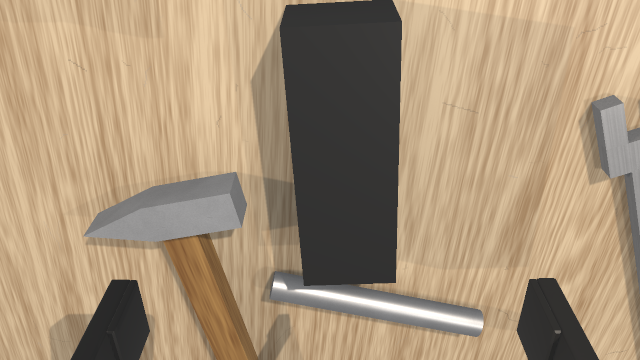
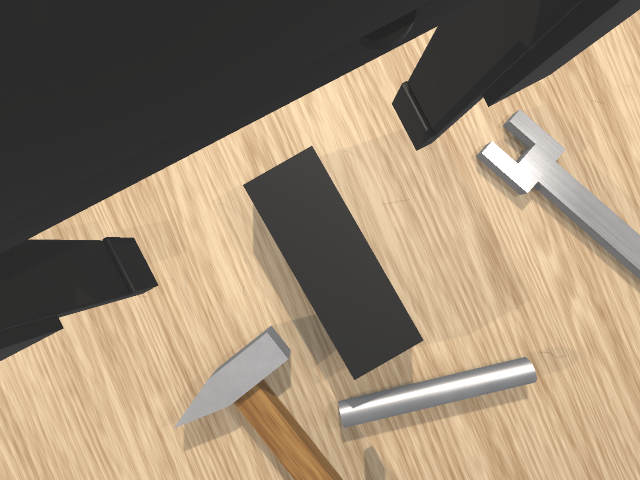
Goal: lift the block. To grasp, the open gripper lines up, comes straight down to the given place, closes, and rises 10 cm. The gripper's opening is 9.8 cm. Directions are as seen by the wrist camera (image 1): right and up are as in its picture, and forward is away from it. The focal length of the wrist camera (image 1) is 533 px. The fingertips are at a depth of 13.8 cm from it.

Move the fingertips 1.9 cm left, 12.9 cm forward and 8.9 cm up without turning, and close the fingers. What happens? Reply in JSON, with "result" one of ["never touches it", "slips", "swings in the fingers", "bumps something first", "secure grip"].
{"result": "bumps something first"}

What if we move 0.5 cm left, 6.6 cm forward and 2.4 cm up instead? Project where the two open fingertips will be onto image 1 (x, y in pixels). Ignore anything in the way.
(187, 202) and (442, 200)

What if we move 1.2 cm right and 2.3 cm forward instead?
(210, 287) and (533, 286)

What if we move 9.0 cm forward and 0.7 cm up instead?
(213, 240) and (441, 239)
